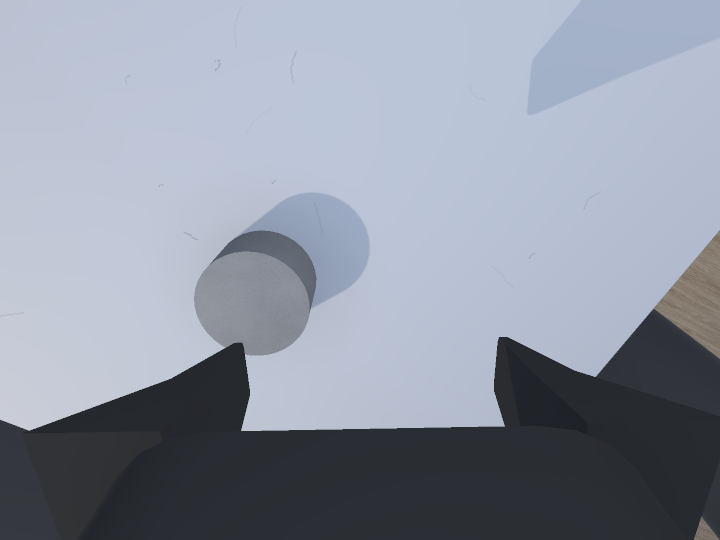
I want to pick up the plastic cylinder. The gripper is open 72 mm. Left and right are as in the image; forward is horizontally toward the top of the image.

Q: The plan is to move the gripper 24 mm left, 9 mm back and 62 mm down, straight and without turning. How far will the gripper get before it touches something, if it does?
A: All the way

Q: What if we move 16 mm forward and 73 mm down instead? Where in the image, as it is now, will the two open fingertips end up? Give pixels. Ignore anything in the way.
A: (284, 238) and (453, 234)
